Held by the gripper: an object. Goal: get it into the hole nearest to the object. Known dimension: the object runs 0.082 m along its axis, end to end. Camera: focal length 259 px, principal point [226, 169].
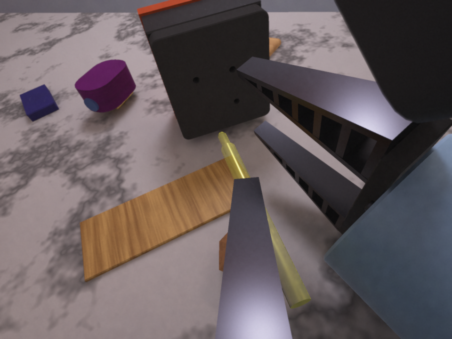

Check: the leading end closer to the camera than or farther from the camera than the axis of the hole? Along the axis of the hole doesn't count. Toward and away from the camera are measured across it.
Closer

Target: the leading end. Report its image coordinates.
[221, 134]

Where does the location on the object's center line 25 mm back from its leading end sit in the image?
[237, 168]

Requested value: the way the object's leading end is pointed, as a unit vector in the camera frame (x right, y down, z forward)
[-0.30, -0.70, 0.65]
